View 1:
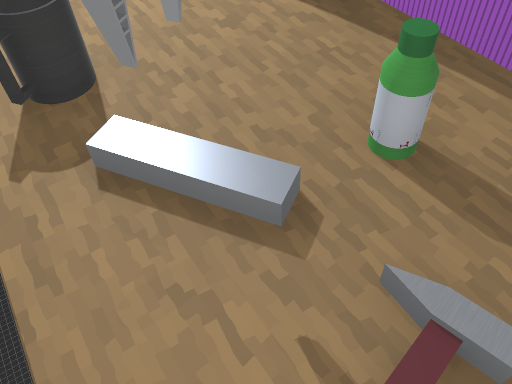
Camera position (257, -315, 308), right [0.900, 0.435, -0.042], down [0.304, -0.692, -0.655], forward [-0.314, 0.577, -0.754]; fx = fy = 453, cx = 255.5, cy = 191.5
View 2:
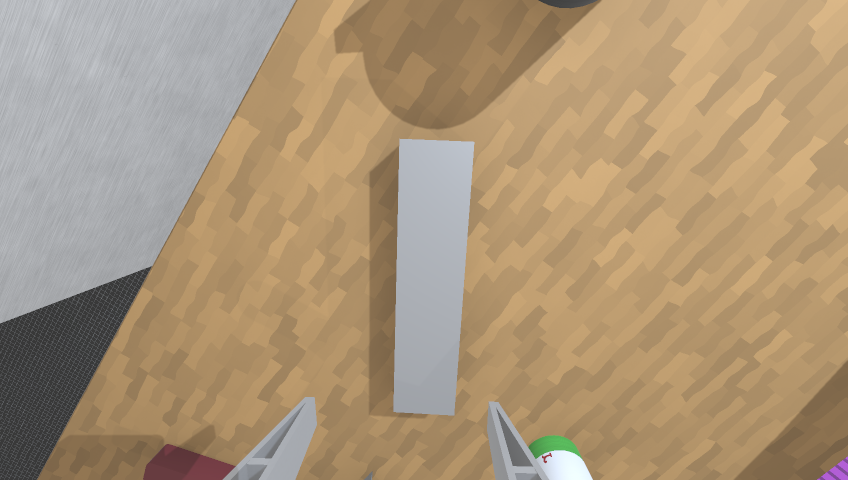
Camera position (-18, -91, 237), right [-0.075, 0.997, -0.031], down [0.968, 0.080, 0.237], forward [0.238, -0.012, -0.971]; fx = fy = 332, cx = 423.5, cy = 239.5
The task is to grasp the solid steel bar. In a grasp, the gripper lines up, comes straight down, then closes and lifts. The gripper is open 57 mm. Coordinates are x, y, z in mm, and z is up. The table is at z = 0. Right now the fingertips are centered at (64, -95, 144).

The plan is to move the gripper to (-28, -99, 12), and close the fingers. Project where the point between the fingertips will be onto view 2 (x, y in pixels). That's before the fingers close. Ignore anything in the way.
(422, 142)

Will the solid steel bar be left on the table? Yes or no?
Yes

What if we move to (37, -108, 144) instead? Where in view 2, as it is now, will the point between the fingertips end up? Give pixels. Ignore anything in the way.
(364, 336)

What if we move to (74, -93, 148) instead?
(405, 448)

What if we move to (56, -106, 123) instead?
(378, 352)

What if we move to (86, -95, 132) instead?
(400, 437)

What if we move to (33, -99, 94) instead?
(406, 273)

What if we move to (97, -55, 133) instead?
(502, 473)

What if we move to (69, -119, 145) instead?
(326, 421)
